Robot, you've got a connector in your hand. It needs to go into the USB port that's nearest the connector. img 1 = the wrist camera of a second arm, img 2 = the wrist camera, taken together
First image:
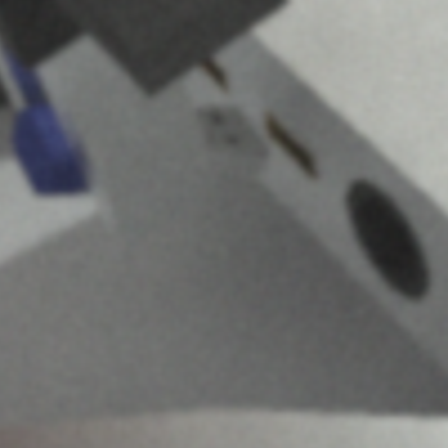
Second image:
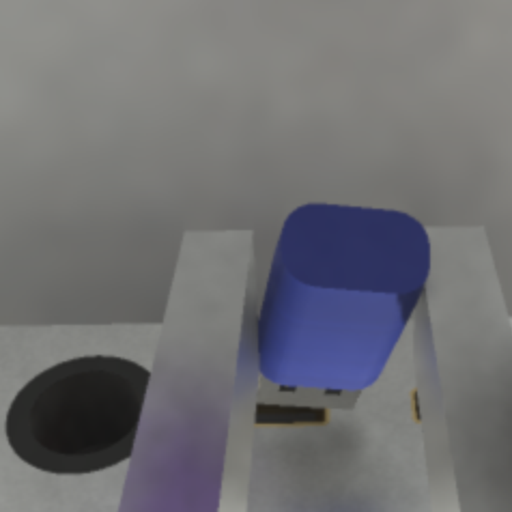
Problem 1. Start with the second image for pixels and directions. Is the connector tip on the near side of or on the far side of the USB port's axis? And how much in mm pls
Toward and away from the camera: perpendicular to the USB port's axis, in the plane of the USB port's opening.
1 mm to the near side
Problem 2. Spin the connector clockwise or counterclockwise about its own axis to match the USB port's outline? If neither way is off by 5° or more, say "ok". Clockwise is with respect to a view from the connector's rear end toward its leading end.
ok
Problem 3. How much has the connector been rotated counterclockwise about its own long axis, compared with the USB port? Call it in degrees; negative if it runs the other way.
0
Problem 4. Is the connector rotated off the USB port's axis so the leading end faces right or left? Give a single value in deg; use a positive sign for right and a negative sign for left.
-8
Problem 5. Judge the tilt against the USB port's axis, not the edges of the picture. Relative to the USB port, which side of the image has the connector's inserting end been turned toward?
Left
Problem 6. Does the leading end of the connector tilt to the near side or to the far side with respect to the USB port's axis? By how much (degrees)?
22° to the far side
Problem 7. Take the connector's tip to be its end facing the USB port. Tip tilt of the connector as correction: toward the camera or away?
As correction, the tip should be tilted 22° toward the camera.
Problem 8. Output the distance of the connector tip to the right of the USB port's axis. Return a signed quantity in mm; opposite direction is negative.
4
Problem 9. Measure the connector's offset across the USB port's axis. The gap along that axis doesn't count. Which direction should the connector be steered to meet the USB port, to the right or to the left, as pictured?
It should be steered to the left.
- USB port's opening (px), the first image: [290, 145]
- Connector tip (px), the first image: [251, 139]
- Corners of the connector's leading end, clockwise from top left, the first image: [239, 104], [273, 151], [264, 175], [231, 127]
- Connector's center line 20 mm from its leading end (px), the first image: [134, 145]
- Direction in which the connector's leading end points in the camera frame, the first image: [0.87, 0.03, 0.49]
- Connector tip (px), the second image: [304, 389]
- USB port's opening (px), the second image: [275, 408]
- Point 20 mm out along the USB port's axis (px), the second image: [267, 288]
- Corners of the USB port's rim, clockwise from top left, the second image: [226, 394], [326, 392], [326, 422], [224, 424]
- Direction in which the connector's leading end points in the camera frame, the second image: [-0.16, 0.50, 0.85]
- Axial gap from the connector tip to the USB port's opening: 5 mm
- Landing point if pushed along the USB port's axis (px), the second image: [305, 415]
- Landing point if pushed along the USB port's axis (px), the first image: [276, 126]
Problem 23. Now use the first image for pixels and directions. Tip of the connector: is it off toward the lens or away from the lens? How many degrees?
Away from the lens, 11°
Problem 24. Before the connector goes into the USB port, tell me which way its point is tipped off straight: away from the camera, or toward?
Away
